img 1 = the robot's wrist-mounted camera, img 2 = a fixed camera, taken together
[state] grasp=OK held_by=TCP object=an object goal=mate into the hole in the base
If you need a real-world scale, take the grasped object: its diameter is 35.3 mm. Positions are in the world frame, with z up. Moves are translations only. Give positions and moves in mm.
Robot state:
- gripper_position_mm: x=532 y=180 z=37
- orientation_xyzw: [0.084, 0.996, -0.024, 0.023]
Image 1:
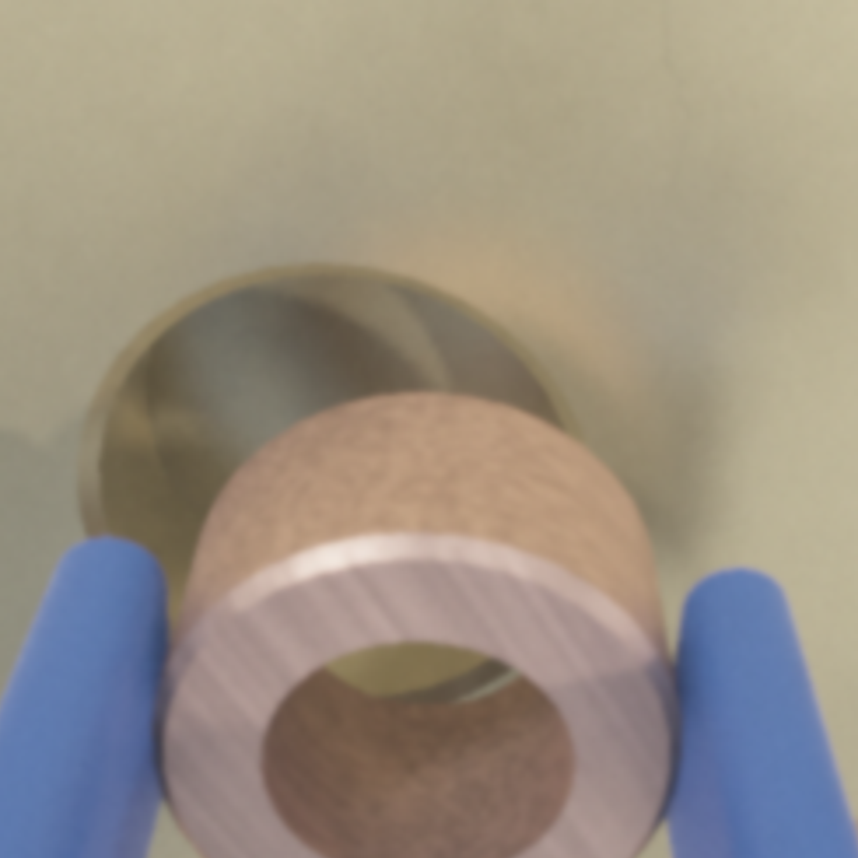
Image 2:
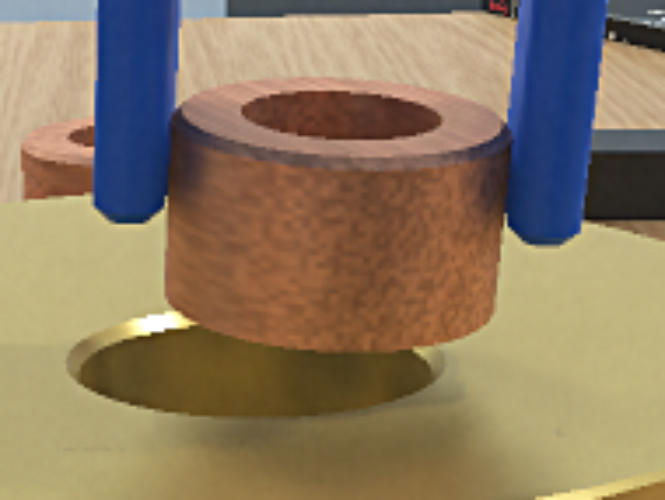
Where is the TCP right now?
x=532 y=180 z=37

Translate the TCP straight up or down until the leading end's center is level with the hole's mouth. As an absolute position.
x=532 y=180 z=29

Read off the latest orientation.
[0.084, 0.996, -0.024, 0.023]

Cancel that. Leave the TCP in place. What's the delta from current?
x=0 y=0 z=0
